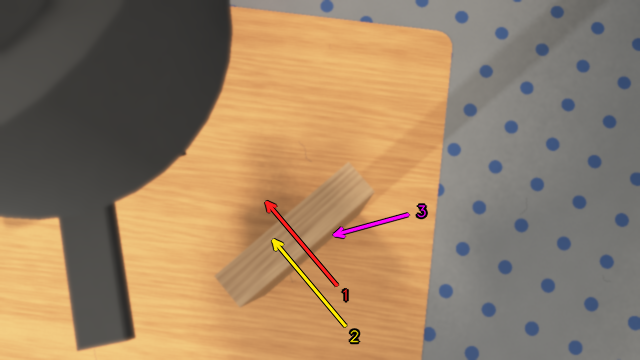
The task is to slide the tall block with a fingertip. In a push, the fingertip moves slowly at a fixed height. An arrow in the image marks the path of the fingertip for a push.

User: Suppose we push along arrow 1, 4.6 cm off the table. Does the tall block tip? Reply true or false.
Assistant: true
